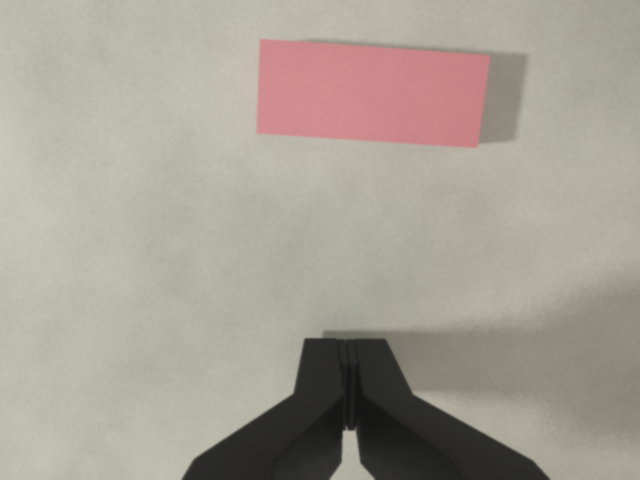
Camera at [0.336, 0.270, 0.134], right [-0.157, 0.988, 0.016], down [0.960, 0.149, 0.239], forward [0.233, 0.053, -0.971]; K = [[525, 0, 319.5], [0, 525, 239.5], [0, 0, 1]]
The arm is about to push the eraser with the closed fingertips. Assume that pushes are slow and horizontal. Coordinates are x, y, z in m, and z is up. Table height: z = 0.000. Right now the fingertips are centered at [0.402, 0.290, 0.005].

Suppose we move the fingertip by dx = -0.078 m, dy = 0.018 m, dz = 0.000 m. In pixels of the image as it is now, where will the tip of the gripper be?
[474, 82]

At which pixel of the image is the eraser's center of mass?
[368, 95]

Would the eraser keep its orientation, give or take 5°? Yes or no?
No

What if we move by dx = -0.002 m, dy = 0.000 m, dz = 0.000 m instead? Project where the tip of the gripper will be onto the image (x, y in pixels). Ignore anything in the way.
[345, 363]

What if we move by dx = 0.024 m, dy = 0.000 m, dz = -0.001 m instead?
[330, 443]
